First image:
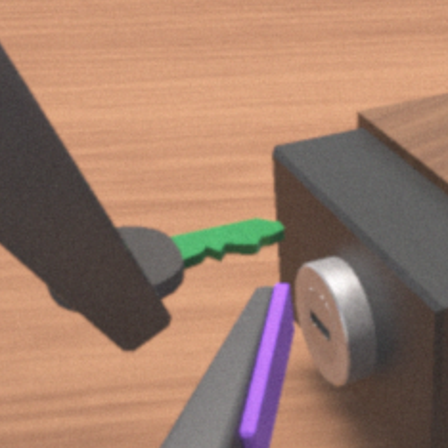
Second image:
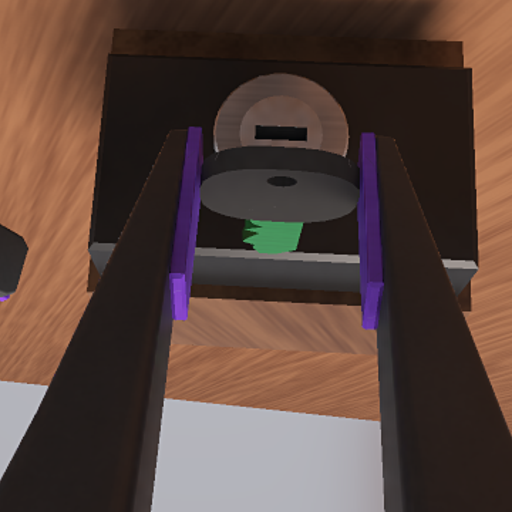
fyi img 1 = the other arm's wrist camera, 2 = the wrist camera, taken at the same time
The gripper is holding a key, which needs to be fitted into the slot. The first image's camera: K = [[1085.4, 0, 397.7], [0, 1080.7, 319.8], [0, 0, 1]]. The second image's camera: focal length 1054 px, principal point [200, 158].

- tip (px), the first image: [281, 230]
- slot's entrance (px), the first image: [320, 325]
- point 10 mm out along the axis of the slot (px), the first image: [271, 339]
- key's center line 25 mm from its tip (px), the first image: [141, 261]
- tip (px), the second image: [267, 247]
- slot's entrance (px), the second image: [281, 133]
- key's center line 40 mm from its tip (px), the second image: [284, 159]
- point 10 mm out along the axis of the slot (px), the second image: [283, 110]
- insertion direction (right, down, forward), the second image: [0.04, 0.36, 0.93]
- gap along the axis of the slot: 7.4 mm
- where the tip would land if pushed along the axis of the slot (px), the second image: [266, 259]
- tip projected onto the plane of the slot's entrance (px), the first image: [320, 221]
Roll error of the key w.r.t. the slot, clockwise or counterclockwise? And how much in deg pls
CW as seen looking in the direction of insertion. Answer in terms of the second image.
0 degrees
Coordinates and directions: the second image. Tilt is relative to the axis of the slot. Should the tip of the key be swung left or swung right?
It should be swung right.
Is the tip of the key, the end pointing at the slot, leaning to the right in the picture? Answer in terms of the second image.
No
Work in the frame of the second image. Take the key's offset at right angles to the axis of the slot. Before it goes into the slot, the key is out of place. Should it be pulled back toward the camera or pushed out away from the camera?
Pushed out
